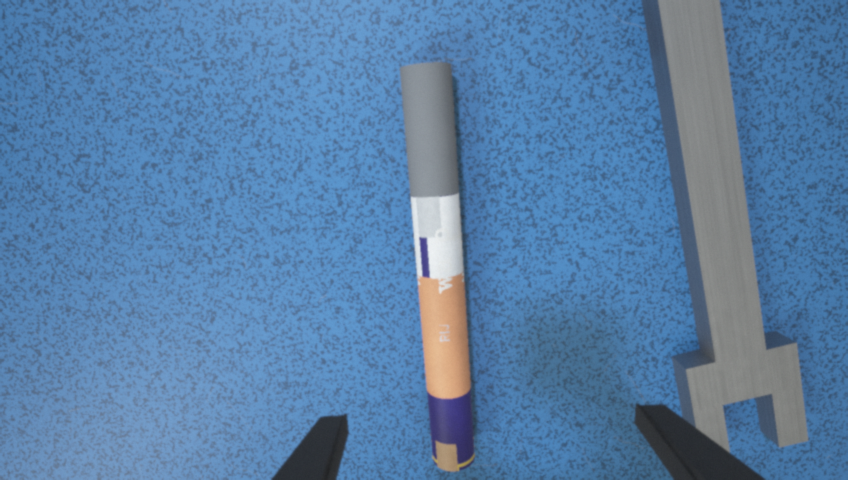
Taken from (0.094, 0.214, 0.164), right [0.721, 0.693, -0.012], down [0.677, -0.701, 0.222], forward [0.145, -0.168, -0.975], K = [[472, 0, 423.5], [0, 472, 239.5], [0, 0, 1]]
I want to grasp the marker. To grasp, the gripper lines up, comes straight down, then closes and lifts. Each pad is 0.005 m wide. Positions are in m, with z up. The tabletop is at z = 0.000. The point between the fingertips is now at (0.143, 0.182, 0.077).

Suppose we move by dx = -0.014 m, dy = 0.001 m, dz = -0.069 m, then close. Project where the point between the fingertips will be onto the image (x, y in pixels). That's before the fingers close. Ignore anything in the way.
(440, 271)

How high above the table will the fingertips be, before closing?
0.008 m

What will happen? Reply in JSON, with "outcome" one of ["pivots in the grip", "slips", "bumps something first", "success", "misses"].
{"outcome": "success"}
